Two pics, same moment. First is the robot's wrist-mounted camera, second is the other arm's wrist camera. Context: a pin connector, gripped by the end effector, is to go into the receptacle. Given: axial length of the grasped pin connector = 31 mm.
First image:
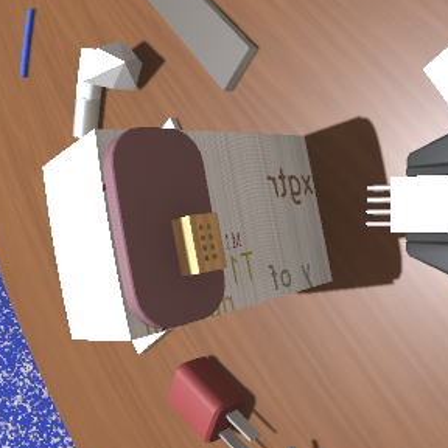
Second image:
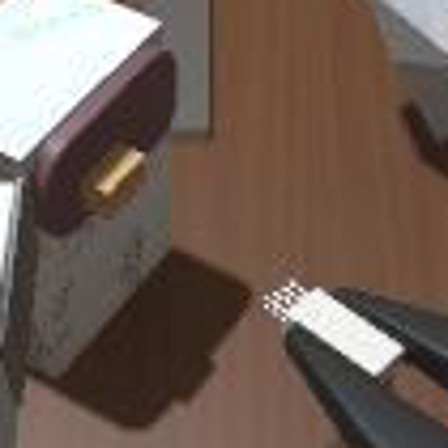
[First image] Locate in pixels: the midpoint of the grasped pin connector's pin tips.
[370, 206]
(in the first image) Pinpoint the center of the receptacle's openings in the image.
[208, 242]
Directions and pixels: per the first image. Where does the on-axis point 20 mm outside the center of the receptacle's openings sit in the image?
[265, 229]
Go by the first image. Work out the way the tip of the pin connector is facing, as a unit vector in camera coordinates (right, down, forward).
[-0.79, -0.02, 0.61]
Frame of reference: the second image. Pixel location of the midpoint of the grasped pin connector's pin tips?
[276, 293]
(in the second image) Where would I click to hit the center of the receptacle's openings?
[127, 187]
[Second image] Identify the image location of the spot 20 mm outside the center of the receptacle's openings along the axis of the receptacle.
[200, 223]
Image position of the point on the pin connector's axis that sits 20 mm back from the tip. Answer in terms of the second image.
[346, 342]
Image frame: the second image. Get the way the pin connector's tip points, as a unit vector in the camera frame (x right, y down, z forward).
[-0.75, -0.51, 0.43]
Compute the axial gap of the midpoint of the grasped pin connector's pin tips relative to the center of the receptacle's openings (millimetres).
39.9 mm
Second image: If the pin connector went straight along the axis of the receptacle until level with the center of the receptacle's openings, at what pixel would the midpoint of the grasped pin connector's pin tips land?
[131, 222]
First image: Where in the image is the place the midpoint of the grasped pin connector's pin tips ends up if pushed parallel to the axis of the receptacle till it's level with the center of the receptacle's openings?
[244, 234]
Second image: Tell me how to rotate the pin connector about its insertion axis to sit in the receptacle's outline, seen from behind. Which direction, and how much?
Counterclockwise, 7 degrees
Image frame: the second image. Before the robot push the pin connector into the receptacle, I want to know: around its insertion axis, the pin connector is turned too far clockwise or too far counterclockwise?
Too far clockwise
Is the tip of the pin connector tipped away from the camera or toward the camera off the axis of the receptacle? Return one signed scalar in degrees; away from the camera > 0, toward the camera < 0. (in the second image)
5
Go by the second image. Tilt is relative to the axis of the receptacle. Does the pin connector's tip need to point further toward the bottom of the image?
Yes
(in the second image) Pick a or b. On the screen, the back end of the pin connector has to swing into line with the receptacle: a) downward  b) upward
b
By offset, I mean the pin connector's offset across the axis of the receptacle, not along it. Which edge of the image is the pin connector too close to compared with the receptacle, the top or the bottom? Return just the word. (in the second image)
bottom
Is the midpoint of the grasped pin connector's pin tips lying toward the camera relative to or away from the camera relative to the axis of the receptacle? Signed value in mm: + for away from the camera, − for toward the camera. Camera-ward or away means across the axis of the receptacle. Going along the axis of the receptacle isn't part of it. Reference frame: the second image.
10.7
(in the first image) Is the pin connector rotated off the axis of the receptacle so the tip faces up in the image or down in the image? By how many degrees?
Up, 10 deg
